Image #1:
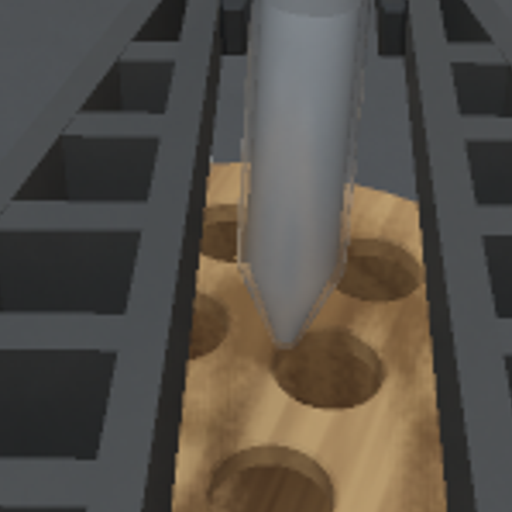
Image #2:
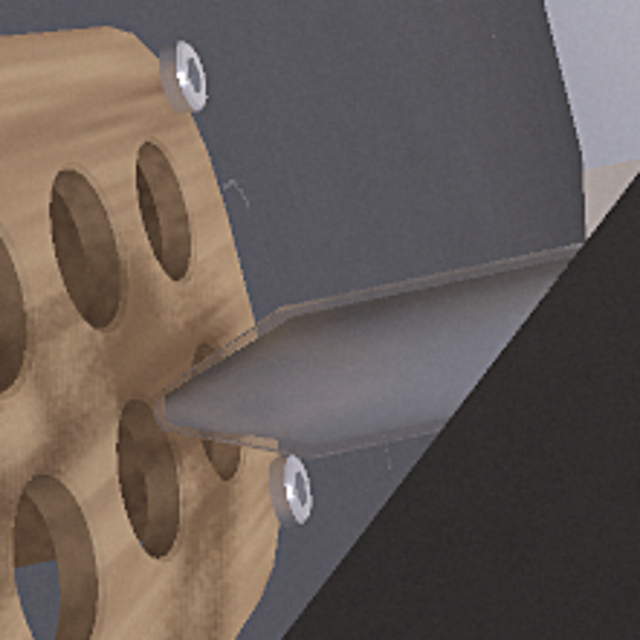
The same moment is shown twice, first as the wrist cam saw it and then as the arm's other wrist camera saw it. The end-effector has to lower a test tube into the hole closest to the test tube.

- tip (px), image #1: (285, 340)
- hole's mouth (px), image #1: (328, 365)
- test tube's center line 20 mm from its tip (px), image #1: (296, 185)
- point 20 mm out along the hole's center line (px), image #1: (342, 211)
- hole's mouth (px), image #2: (153, 476)
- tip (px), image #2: (160, 411)
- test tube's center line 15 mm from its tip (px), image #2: (353, 370)
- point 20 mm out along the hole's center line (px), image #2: (408, 422)
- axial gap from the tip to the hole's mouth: 2 mm
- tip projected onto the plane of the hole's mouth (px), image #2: (134, 417)
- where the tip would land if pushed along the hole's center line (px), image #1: (283, 355)
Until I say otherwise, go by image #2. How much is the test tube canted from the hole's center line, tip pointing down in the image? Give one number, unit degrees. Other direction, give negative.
0
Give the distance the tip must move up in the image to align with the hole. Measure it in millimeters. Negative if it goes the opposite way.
-5
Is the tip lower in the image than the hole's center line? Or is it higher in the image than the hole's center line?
higher
